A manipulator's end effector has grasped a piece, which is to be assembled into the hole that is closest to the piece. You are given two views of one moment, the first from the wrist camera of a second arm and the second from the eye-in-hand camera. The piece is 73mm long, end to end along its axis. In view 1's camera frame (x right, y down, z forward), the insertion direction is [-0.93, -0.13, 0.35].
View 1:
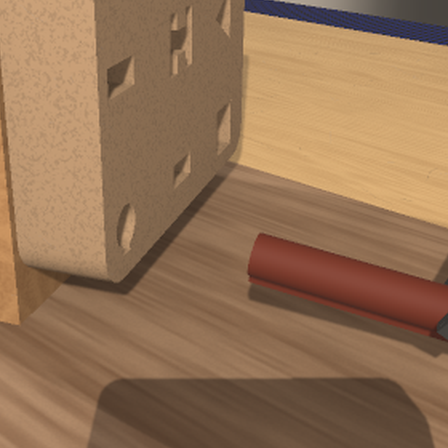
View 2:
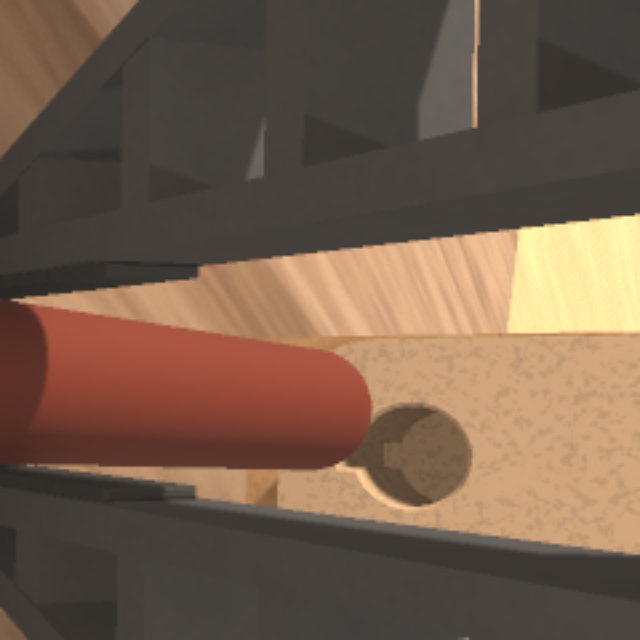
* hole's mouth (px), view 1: (126, 226)
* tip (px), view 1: (254, 253)
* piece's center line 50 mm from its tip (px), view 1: (441, 308)
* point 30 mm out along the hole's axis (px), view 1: (223, 241)
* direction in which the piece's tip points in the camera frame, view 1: [-0.92, -0.26, 0.30]
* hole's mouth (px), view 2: (411, 456)
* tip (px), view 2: (309, 409)
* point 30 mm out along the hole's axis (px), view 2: (339, 454)
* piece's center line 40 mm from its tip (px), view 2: (83, 389)
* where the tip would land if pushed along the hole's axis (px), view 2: (412, 420)
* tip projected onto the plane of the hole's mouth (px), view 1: (120, 232)
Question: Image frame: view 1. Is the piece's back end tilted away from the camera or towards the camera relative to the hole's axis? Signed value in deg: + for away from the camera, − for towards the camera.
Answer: 3
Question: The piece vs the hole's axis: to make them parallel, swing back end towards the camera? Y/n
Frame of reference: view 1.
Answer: yes
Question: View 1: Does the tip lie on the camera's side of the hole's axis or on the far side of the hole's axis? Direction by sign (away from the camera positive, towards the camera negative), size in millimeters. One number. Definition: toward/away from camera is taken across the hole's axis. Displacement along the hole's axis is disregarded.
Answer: -4.0
